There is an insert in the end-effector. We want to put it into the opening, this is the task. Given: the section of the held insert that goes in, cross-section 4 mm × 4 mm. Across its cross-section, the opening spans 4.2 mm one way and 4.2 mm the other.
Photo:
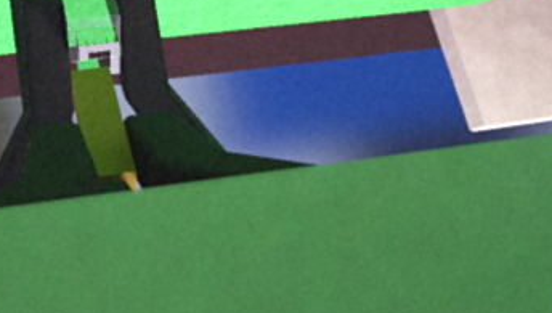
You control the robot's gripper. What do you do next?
Move the insert 2.7 mm right and 4.3 mm away from the camera. Then push it straight in.
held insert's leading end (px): (87, 67)
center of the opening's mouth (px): (99, 60)
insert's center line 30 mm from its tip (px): (113, 188)
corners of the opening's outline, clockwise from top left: (89, 53), (109, 50), (110, 66), (90, 69)
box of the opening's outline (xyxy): [89, 50, 110, 69]
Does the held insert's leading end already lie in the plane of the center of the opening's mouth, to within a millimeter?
no
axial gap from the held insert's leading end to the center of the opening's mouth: 6.5 mm
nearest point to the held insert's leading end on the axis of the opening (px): (104, 80)
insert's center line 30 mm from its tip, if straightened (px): (113, 188)
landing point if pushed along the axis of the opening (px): (83, 46)
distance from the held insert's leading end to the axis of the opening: 5.1 mm
